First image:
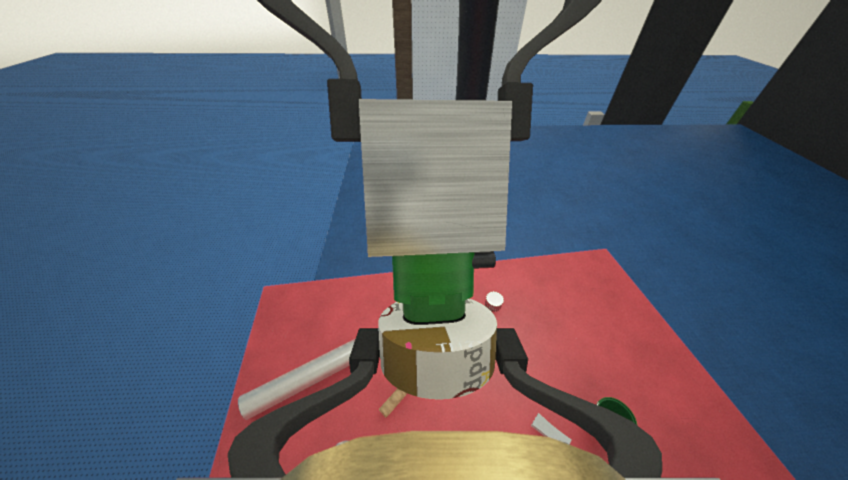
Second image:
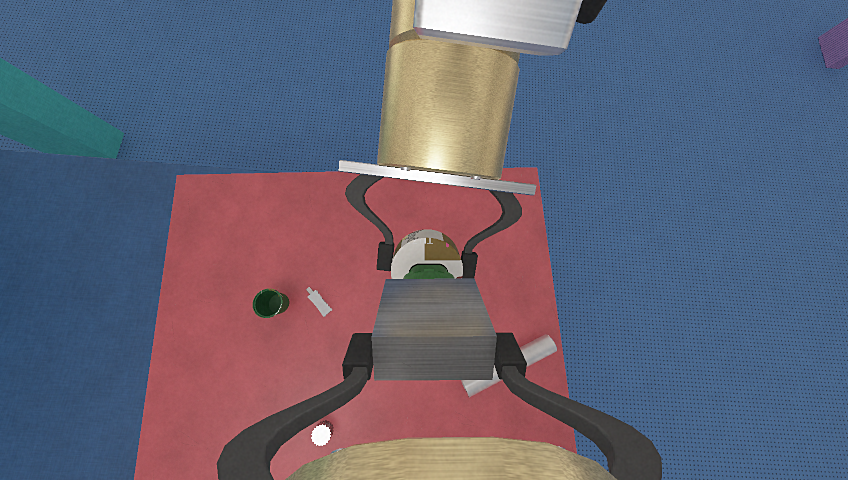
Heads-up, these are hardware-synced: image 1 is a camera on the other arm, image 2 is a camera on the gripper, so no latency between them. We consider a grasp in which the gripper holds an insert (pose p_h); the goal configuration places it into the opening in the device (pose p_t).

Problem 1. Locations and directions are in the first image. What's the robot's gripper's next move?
It's lined up and straight, so guide it straight in.

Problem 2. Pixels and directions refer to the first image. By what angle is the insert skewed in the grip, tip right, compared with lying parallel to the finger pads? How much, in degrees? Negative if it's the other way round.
0

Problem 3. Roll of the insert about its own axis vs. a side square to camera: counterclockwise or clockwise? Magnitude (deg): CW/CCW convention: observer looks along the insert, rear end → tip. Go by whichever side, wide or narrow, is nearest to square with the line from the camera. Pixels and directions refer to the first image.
Counterclockwise, 9 degrees

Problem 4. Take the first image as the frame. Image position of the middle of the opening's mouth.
[434, 315]

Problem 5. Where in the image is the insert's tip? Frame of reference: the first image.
[434, 313]

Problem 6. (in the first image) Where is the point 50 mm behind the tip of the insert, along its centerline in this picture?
[433, 163]

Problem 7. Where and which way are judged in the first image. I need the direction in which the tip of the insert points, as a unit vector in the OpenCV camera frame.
[0.01, 0.98, 0.22]

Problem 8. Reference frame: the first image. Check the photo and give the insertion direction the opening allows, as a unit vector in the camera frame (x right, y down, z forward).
[0.01, 0.98, 0.22]

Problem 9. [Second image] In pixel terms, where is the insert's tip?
[428, 274]

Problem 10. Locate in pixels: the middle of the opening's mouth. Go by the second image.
[428, 273]

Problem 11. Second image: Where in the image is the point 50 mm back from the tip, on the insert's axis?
[432, 330]

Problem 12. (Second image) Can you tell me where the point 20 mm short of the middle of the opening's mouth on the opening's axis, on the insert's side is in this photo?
[429, 291]

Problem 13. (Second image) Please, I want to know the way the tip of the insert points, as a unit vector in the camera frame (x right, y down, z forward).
[-0.01, -0.32, 0.95]

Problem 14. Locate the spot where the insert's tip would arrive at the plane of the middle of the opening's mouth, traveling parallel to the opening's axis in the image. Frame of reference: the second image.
[428, 273]

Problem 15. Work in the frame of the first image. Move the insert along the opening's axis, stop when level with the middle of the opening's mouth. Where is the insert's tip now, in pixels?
[434, 315]

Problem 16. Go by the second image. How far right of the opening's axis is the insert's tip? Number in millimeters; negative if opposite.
0
